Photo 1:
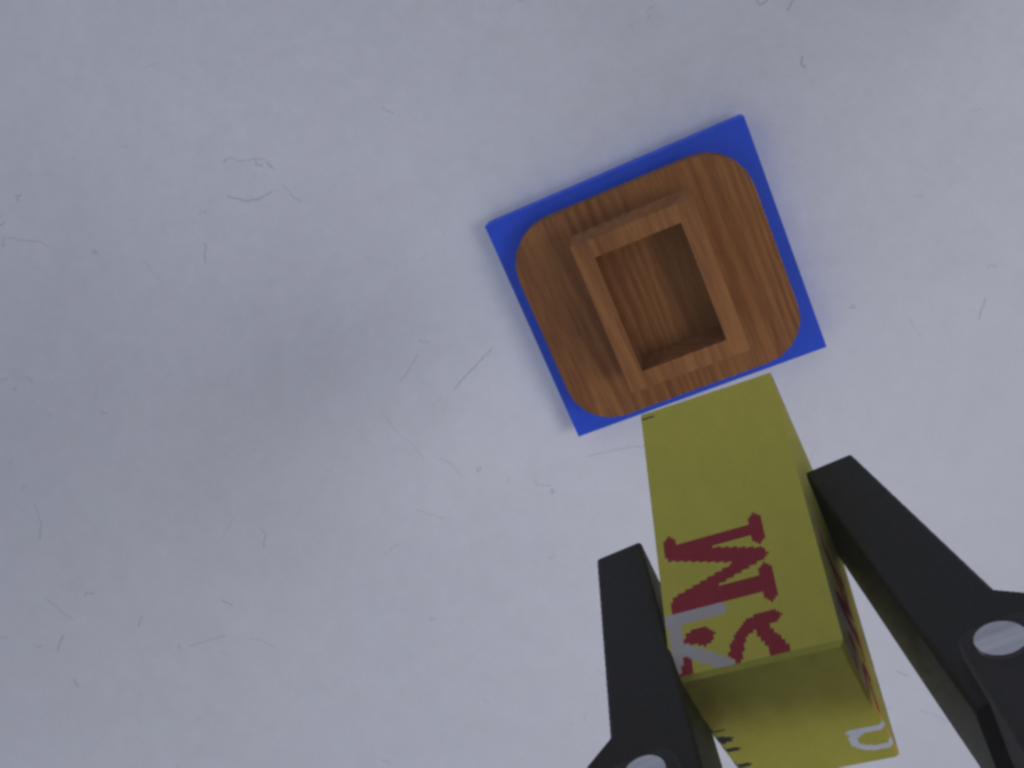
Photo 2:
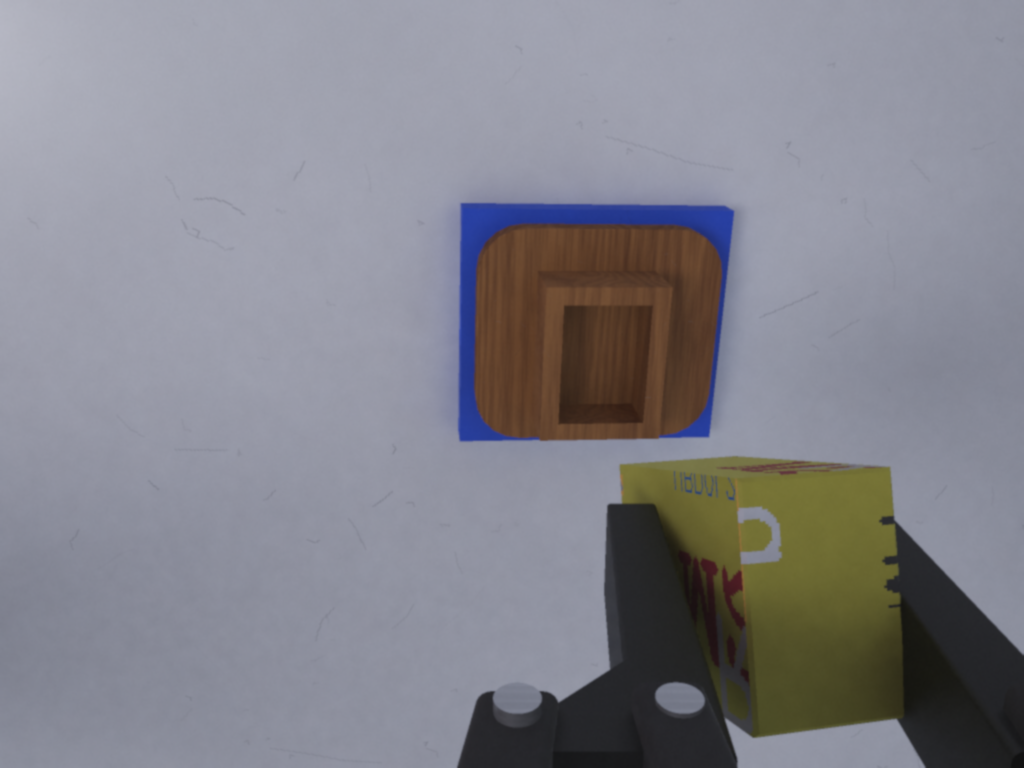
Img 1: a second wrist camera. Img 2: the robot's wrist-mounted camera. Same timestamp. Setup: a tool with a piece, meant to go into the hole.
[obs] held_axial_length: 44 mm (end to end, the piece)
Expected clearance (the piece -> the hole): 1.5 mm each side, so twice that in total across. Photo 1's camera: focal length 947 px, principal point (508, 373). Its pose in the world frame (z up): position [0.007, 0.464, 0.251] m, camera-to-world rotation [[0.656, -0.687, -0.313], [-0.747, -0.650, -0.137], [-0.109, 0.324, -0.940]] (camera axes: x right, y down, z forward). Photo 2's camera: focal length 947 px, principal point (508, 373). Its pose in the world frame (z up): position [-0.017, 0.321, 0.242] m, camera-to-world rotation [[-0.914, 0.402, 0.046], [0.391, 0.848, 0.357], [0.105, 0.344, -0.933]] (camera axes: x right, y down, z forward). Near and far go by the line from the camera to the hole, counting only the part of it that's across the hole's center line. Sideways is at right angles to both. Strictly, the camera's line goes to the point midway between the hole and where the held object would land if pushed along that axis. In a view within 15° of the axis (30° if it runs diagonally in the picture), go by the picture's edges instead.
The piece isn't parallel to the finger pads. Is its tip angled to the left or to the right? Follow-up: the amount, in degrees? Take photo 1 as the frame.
right, 11 degrees

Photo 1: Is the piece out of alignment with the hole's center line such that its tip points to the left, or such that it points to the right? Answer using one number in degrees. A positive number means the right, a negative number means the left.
-5

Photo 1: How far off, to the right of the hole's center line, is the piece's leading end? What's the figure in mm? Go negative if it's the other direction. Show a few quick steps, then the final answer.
Tip at (735, 453), hole at (661, 298)
Gap along the axis ≈ 95.4 mm
Pushed straight in, it lands at (690, 298)
Its miss has a component of 29.7 px to the right
Scale that way ≈ 4.06 px/mm
Offset = 29.7 / 4.06 = 7.3 mm
Answer: 7.3

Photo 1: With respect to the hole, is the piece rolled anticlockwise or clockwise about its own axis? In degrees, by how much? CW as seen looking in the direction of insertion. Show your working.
Across its tip, its midline runs from (677, 471) to (794, 435)
Matched to the hole, that would run from (677, 470) to (794, 436)
So it's rolled about 2° anticlockwise
Answer: anticlockwise, 2 degrees

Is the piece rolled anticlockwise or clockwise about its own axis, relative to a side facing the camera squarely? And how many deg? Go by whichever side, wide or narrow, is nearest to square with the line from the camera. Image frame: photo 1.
anticlockwise, 10 degrees

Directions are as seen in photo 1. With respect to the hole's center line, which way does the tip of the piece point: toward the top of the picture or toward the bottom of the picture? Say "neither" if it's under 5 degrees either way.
up

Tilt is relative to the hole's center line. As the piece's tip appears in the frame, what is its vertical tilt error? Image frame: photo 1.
Tip tilted up

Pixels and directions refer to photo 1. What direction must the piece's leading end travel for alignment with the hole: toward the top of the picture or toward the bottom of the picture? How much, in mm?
down, 0.3 mm
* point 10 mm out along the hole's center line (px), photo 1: (662, 309)
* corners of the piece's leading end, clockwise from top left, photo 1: (645, 414), (767, 373), (818, 490), (707, 522)
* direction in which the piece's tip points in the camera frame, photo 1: [0.02, -0.67, 0.74]
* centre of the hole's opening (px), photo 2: (604, 365)
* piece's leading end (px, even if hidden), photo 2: (682, 551)
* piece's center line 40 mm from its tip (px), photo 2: (809, 594)
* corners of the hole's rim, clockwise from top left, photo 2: (564, 305), (652, 305), (643, 423), (558, 424)
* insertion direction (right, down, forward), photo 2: [-0.10, -0.34, 0.93]
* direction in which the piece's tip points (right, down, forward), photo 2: [-0.19, 0.06, 0.98]
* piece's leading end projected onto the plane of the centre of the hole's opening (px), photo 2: (579, 355)

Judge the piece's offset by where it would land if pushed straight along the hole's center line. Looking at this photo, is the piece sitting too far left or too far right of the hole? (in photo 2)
It's sitting too far left.
